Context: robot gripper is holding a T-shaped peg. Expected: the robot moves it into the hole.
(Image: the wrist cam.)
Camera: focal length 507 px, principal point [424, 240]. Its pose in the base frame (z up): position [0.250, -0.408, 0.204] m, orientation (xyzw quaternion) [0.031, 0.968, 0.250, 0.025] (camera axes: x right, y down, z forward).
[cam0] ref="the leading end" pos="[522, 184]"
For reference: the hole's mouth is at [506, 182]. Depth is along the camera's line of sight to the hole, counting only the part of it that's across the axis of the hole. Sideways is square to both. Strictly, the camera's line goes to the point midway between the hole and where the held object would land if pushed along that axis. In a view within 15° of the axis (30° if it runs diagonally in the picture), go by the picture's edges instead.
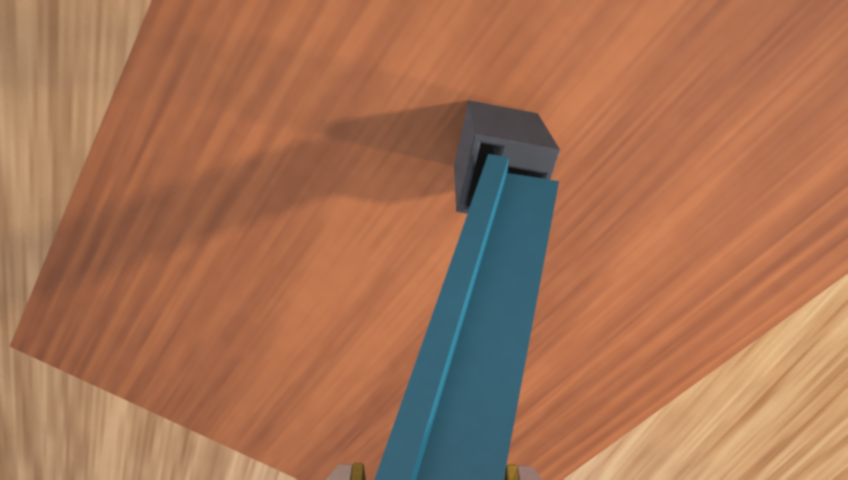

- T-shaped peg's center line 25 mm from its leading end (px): [505, 246]
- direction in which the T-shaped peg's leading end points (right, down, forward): [0.29, -0.70, 0.65]
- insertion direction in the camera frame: [0.03, -0.48, 0.87]
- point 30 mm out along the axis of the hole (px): [519, 229]
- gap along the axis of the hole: 0.51 cm
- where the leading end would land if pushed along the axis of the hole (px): [519, 178]
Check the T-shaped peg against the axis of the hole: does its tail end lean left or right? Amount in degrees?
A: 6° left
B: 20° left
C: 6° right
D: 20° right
B
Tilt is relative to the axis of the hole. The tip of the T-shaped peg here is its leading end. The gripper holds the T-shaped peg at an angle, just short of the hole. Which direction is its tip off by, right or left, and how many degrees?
Right, 20 degrees
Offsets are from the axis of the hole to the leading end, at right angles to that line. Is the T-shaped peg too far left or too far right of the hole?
right
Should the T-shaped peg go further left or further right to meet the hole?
left
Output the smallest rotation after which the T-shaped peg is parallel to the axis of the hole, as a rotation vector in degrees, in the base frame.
[16, -17, 0]
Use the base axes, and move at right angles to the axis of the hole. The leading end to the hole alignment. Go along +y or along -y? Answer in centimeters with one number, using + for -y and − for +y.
-0.11
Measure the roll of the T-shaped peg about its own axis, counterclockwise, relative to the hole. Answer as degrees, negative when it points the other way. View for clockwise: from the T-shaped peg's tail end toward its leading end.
10
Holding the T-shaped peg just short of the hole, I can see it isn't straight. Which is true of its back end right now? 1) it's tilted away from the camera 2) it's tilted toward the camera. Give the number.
1
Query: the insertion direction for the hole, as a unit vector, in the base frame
[0.00, 0.00, -1.00]
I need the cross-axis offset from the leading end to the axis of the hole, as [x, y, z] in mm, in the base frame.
[3.8, 1.1, 0.0]
